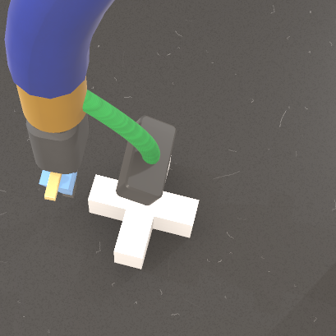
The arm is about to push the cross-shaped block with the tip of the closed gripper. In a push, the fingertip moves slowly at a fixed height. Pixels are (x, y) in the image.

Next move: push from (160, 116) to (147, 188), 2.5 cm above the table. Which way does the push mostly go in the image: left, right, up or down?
down

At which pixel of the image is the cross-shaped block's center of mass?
(143, 206)

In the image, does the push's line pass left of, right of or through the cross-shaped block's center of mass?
Through it

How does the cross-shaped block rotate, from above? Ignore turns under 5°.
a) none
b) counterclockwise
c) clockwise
a
